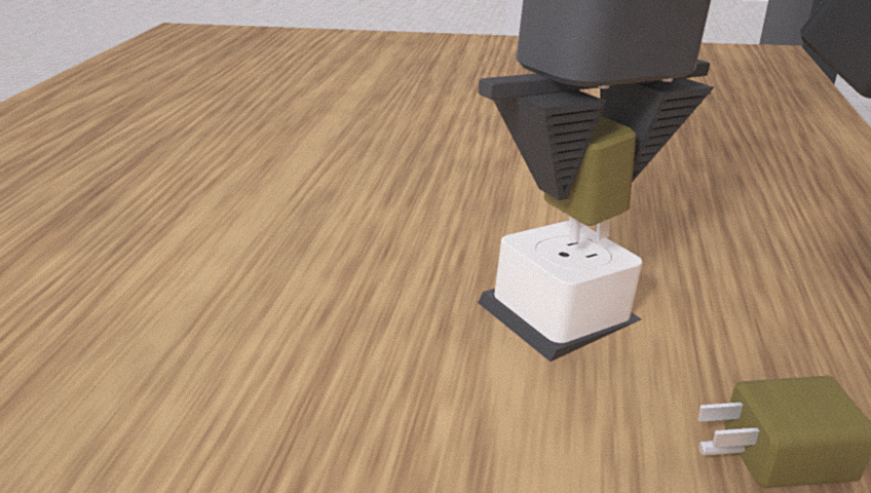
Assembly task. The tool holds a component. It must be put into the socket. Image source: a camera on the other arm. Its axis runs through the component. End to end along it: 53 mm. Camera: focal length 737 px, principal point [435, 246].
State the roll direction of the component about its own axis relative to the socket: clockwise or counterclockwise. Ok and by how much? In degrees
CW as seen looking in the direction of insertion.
1° clockwise
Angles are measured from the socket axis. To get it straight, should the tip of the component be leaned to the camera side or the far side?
Lean it 7° to the camera side.
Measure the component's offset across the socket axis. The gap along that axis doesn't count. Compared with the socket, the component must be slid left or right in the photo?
Left
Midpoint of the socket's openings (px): [573, 251]
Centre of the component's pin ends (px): [584, 236]
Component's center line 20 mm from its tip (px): [586, 196]
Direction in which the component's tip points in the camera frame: [0.07, 0.84, 0.53]
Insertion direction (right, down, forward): [-0.07, 0.89, 0.46]
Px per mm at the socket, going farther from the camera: 1.0
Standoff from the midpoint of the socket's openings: 0.9 cm
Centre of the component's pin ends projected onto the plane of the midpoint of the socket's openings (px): [581, 253]
